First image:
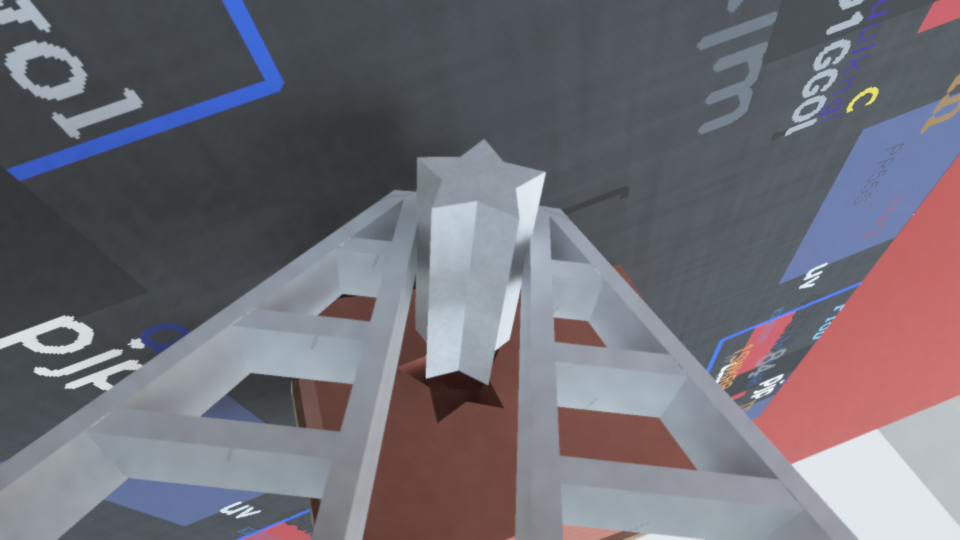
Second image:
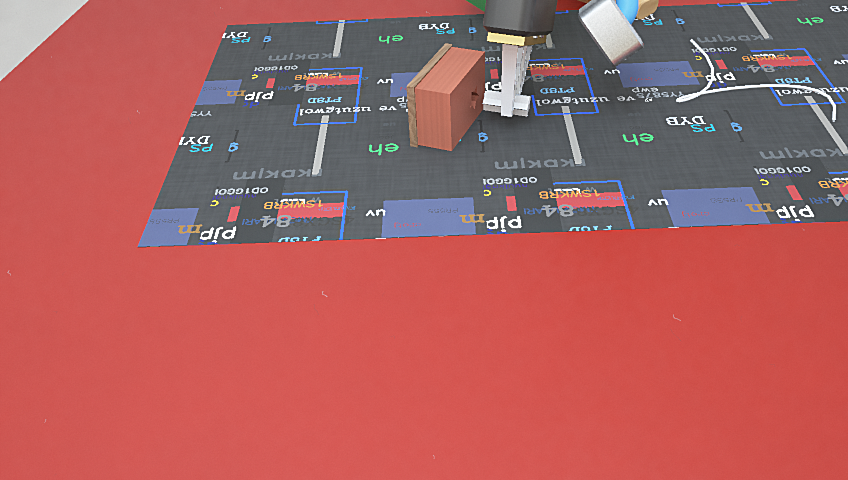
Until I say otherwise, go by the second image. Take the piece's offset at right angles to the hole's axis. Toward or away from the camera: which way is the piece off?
Away from the camera
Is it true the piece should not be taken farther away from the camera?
Yes
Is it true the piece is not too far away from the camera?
No
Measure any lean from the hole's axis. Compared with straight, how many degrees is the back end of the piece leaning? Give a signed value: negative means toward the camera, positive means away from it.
+8.6°
